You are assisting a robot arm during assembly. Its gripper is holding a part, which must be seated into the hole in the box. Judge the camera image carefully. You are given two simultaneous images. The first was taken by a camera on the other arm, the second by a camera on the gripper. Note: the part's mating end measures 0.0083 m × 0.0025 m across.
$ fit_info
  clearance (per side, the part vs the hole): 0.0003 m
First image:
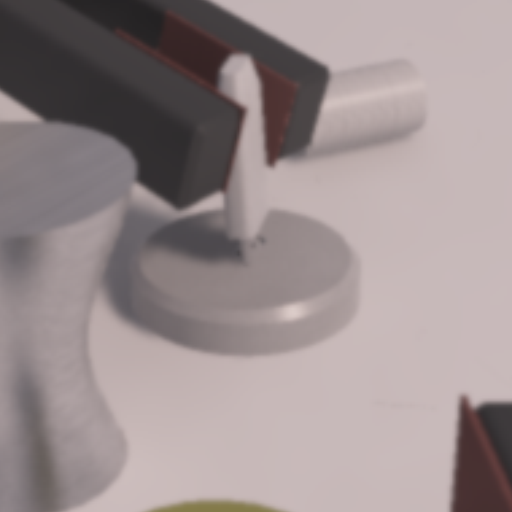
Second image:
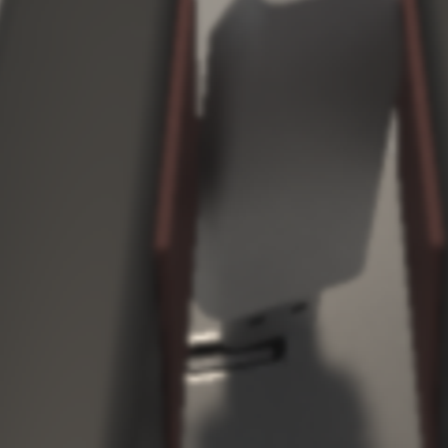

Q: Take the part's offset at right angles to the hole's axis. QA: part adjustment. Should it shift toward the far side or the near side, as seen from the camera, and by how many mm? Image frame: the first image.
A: Far side, 4 mm
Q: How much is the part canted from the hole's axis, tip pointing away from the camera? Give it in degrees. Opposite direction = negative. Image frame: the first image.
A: 1
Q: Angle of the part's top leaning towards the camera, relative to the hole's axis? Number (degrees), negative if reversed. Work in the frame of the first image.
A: 1
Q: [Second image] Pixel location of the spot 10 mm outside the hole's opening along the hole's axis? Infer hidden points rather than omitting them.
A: (232, 274)
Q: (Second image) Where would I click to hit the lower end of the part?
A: (268, 325)
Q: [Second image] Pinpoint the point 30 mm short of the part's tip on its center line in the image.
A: (303, 79)
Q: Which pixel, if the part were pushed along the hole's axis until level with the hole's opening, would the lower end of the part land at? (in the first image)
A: (251, 256)
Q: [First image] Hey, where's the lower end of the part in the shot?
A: (251, 254)
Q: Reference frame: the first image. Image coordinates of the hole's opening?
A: (250, 247)
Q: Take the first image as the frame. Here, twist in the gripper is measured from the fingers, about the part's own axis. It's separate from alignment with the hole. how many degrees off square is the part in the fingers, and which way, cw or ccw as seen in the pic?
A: 22° ccw
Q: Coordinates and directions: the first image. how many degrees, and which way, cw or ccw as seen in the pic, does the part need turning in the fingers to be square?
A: 22° cw
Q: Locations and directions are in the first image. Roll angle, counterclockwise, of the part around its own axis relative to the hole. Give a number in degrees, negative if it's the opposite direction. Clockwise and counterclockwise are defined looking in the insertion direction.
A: 11
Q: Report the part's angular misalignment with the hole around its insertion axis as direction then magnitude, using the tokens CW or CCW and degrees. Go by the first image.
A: CCW 11
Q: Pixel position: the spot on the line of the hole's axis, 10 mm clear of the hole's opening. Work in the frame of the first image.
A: (250, 202)
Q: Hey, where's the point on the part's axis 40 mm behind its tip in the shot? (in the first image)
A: (235, 69)
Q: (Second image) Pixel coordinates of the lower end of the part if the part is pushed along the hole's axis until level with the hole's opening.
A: (268, 327)
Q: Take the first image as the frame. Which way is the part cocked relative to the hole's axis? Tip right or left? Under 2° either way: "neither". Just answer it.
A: Right
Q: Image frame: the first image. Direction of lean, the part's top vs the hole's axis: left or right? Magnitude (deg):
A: Left, 3°
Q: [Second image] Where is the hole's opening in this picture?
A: (231, 353)
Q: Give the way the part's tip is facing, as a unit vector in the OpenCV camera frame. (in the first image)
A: [0.11, 0.89, 0.44]
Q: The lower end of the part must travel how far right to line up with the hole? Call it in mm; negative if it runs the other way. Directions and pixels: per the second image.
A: -3
